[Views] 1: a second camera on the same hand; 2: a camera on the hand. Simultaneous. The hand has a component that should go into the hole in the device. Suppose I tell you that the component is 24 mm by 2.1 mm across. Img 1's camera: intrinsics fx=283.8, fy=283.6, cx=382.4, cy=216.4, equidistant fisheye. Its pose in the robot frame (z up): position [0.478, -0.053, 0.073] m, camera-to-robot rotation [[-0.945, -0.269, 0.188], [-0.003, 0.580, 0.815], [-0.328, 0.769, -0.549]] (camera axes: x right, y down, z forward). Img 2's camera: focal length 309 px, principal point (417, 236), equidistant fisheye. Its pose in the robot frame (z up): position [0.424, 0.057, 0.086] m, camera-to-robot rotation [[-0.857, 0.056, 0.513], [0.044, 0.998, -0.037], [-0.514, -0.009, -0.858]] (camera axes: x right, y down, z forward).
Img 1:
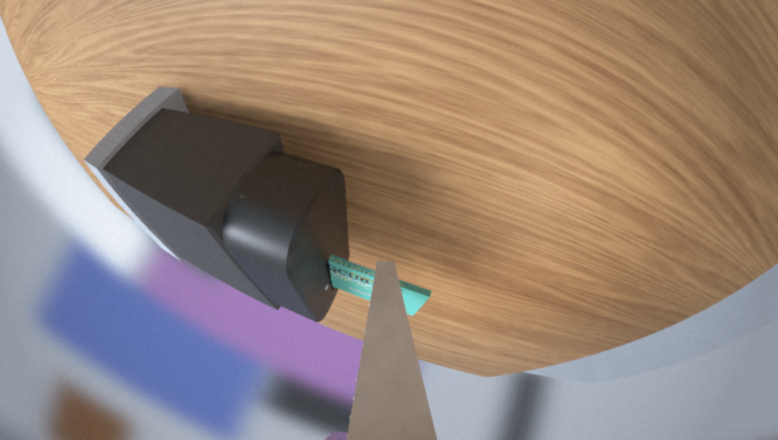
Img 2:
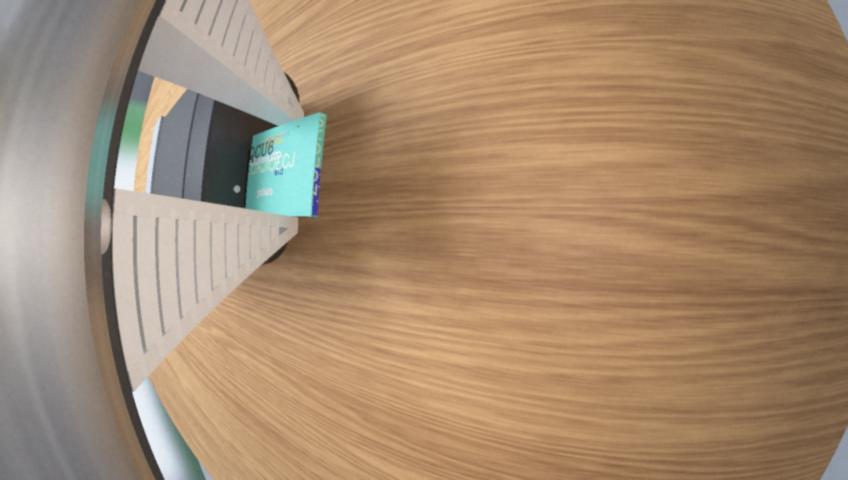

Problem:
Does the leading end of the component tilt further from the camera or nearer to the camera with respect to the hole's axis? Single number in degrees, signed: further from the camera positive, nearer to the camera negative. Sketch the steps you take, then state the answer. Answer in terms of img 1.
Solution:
If it were straight, the component would be seen about 77° from end-on
It's seen about 79° from end-on
Its rear end leans 79 - 77 = 2° further from the camera, so its leading end points nearer to the camera
Answer: -2
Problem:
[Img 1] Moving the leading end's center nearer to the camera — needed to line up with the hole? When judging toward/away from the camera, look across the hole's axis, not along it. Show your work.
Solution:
Img 1: leading end at (331, 271), hole at (331, 275)
Img 2: leading end at (251, 175), hole at (249, 190)
Let g be the gap along the axis, d the offset away from img 1's camera, and s the offset downward in img 1
s ≈ -1.2 mm
In img 1 it looks -0.4 mm out along the axis: 0.97 g + 0.23 d = -0.4
In img 2 it looks -4.4 mm across the axis (down is positive): 1.0 d + 0.06 s = -4.4
Solving: g = 0.6 mm, d = -4.3 mm
Answer: no
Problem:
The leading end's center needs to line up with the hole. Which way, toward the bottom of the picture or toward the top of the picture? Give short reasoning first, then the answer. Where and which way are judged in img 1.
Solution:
Leading end at (331, 271), hole at (331, 275)
Gap along the axis ≈ 0.6 mm
Pushed straight in, it lands at (329, 271)
Its miss has a component of 3.5 px toward the top of the picture
Scale that way ≈ 2.88 px/mm
Offset = 3.5 / 2.88 = 1.2 mm
Answer: down
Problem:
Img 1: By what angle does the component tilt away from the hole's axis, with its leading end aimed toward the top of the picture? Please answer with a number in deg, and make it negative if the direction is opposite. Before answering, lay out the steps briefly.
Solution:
Leading end at (331, 271)
30 mm back along its center line: (415, 303)
If it were straight, that would be at (416, 302)
The difference has a component of 1.0 px toward the bottom of the picture
At about 3.02 px/mm, that's 1.0 / 3.02 = 0.3 mm
Its rear end leans asin(0.3 / 30) = 1° that way, so its leading end points toward the top of the picture
Answer: 1
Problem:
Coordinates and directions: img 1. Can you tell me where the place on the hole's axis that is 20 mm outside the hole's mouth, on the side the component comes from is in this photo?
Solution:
(385, 295)
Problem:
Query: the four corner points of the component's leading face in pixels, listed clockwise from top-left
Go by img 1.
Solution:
(330, 254), (334, 281), (332, 286), (328, 259)
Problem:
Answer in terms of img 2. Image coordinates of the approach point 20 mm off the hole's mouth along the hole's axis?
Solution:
(286, 183)
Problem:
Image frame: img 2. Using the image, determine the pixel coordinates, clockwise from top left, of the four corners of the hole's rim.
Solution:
(249, 149), (257, 151), (252, 232), (243, 232)
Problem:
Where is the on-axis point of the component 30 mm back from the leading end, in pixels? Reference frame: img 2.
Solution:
(312, 164)
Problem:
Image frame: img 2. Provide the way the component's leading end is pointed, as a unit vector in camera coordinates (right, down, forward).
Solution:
[-0.86, -0.06, 0.51]
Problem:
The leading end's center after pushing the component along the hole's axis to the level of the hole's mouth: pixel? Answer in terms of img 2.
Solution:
(250, 175)
